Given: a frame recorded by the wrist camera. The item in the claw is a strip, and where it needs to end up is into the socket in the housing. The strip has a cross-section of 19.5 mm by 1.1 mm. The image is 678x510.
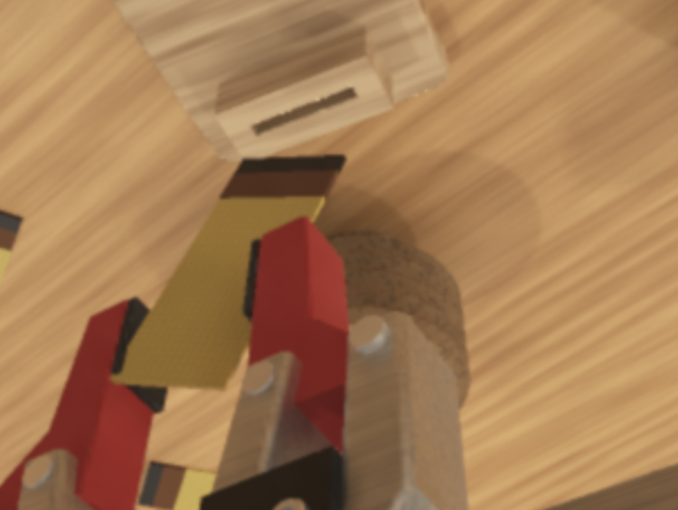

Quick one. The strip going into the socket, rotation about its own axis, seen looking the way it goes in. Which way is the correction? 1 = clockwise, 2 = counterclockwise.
2

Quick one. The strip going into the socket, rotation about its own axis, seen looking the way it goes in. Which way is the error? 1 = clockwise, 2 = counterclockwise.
1

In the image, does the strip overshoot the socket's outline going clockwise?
Yes.

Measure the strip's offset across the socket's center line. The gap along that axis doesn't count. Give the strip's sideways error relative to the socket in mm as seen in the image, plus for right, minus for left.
-1.3 mm

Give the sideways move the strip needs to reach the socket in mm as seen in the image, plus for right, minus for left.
+1.3 mm

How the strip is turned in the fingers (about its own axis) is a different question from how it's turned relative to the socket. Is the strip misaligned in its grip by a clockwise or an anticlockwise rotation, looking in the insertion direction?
Clockwise

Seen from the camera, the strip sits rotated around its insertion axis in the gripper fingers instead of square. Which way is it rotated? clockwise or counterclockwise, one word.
clockwise

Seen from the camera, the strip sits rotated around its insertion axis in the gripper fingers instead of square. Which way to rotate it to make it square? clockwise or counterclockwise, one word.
counterclockwise

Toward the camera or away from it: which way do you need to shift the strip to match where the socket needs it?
Away

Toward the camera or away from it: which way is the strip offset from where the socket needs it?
Toward

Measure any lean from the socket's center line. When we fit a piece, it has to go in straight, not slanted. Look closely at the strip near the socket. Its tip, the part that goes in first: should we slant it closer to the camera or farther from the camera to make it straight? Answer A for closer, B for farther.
B

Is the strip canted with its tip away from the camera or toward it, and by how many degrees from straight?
Tip toward the camera, 7°

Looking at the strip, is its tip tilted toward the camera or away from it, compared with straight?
toward

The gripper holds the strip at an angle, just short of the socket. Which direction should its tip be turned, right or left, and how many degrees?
Left, 19 degrees

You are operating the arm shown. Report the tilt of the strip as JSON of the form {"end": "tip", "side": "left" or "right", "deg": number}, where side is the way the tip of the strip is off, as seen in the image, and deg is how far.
{"end": "tip", "side": "right", "deg": 19}
